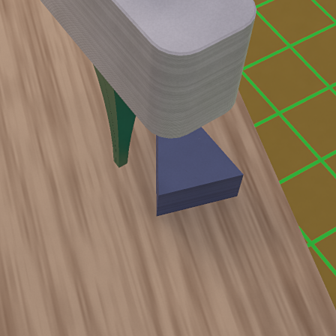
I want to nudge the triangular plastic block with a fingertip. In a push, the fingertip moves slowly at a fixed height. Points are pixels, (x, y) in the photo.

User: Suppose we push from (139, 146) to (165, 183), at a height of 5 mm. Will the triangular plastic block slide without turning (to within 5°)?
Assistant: No
